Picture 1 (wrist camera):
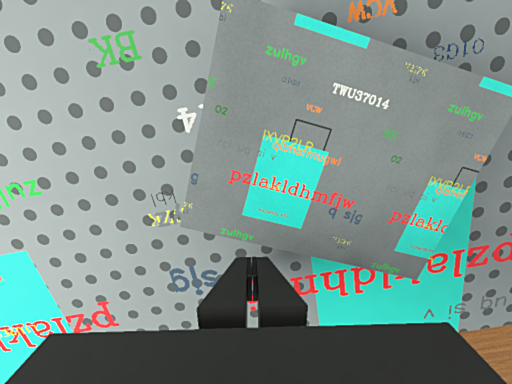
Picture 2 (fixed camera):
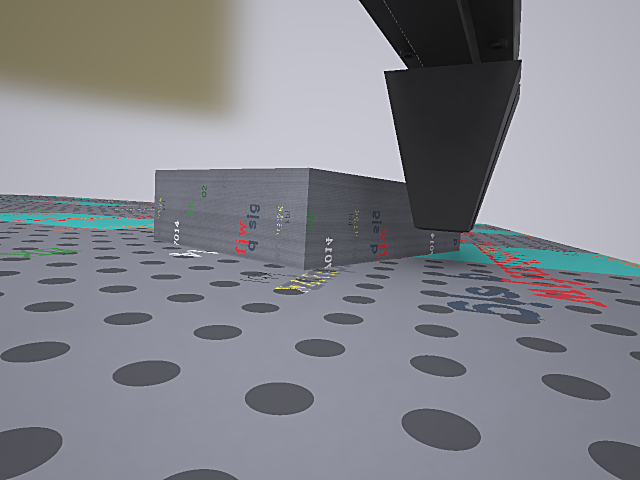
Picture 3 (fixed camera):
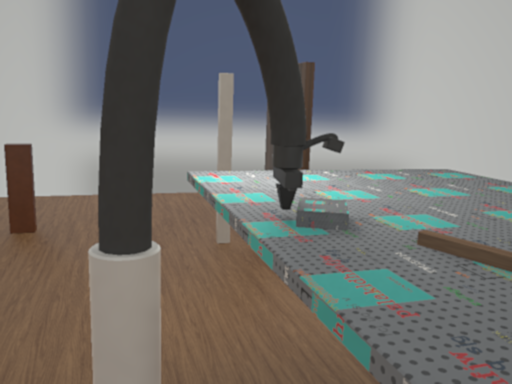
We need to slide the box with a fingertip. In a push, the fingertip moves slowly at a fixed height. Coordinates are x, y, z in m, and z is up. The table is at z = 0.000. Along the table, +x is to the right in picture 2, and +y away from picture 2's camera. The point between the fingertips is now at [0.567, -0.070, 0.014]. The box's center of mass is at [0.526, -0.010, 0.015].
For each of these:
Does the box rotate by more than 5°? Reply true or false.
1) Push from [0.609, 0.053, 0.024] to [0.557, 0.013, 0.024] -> false
